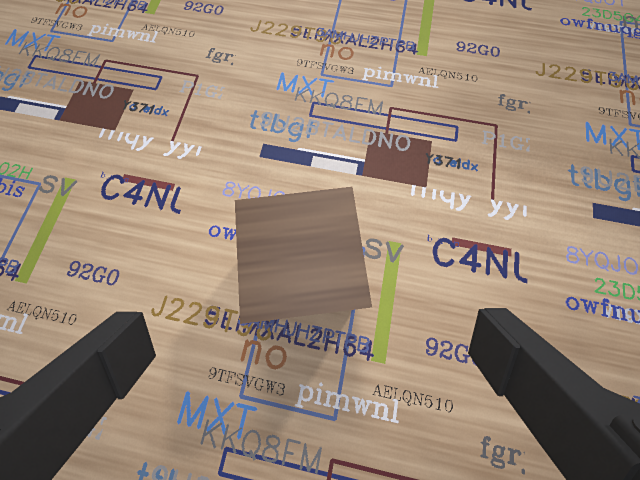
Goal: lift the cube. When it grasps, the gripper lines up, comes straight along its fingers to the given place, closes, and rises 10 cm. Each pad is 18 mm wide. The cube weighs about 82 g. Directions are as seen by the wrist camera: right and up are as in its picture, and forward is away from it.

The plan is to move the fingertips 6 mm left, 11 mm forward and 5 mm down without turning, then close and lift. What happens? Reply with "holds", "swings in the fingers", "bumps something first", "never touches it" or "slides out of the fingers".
never touches it

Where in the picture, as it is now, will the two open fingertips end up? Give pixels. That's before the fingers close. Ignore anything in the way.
(153, 337) and (439, 335)

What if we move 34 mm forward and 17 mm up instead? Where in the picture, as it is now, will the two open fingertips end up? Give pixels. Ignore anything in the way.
(198, 272) and (429, 269)

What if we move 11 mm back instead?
(125, 348) and (494, 344)

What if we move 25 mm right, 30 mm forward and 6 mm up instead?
(249, 296) and (487, 294)

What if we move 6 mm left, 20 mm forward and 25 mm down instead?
(167, 377) and (428, 375)

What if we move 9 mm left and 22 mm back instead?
(59, 365) and (489, 362)

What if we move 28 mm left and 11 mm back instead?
(30, 348) and (400, 345)

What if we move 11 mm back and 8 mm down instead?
(128, 373) and (495, 370)
